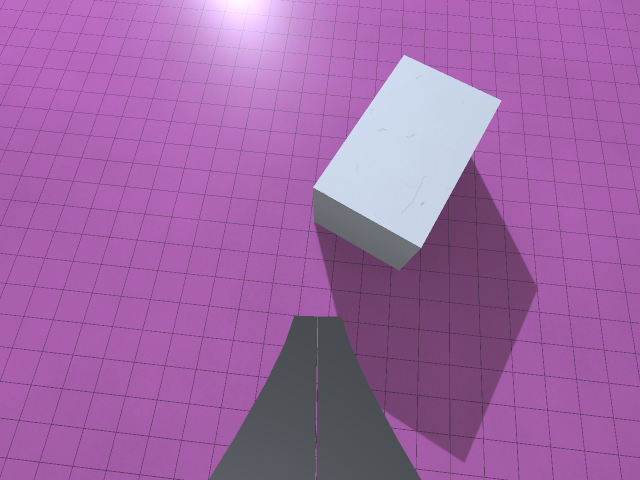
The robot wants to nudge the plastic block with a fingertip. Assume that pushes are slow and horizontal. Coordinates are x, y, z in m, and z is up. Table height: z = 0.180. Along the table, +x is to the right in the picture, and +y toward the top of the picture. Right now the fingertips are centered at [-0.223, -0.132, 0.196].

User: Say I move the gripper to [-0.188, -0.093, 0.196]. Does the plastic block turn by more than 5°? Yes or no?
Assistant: Yes

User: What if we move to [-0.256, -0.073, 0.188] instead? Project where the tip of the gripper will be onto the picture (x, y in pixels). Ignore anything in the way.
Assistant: [219, 155]

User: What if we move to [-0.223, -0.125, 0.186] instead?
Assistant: [317, 312]

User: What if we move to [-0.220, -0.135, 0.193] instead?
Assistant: [329, 344]
